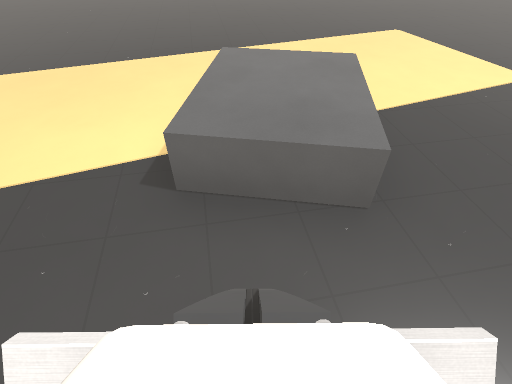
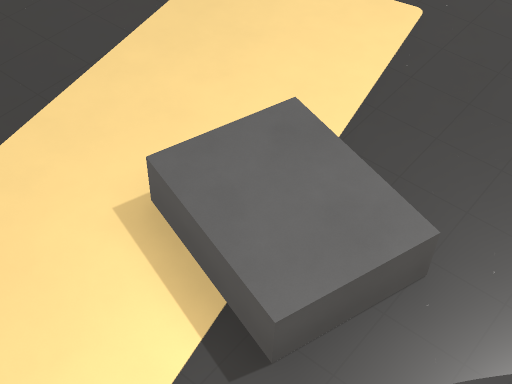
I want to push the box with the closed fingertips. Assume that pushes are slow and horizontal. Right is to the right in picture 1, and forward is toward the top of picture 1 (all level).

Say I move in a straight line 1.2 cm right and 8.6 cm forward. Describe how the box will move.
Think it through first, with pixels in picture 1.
The push goes from [252, 293] to [273, 164].
In picture 1, it goes mostly up.
The center of mass is at [280, 110]. Projected to the push's height, it's at [279, 123].
The push's line passes through the center of mass.
Pushing up, through the center of mass, slides it with almost no turn.
Answer: It slides along with almost no turn.

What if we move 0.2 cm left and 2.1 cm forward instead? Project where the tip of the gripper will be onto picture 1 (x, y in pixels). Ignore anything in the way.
[249, 251]

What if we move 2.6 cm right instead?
[315, 293]
